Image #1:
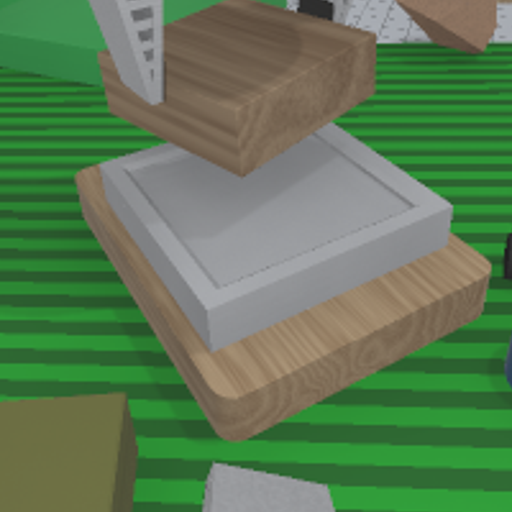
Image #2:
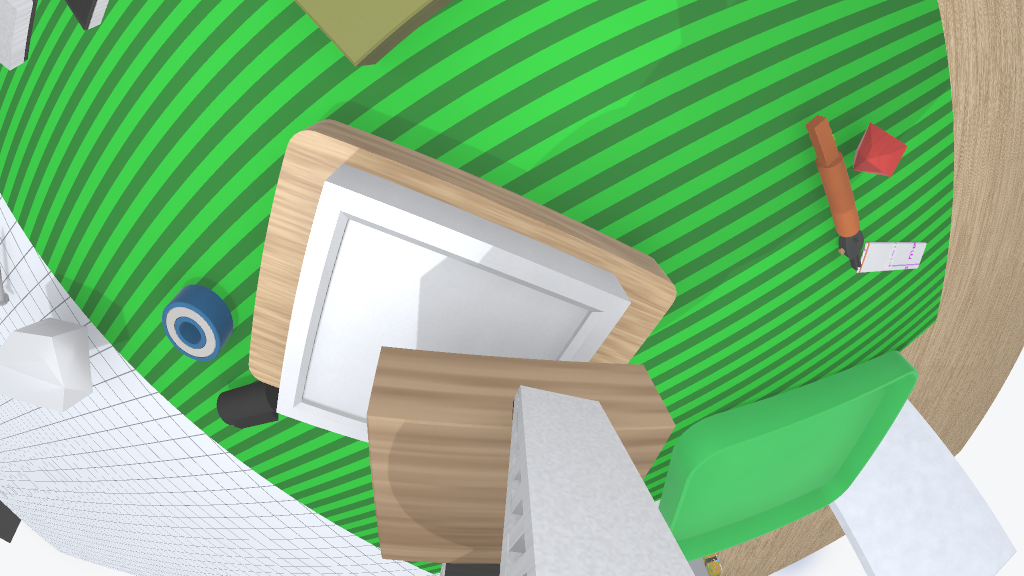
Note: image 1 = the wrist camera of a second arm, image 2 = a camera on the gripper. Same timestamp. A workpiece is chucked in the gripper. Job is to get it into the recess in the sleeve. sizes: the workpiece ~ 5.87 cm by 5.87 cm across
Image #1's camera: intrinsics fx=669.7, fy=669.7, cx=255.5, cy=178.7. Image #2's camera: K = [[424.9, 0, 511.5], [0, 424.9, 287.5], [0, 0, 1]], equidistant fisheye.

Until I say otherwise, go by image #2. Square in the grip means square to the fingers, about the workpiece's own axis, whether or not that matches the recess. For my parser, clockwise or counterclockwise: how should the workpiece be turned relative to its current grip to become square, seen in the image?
clockwise

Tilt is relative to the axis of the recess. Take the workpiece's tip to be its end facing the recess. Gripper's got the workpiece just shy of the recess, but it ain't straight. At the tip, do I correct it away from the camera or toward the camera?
Toward

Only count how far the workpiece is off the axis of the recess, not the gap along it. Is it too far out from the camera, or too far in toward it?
Too far out from the camera, 12 mm.

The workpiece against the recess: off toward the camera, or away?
away

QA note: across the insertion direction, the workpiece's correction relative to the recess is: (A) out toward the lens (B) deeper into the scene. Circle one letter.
A

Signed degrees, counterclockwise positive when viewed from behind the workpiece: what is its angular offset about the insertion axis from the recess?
+16

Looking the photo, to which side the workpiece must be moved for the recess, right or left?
Left
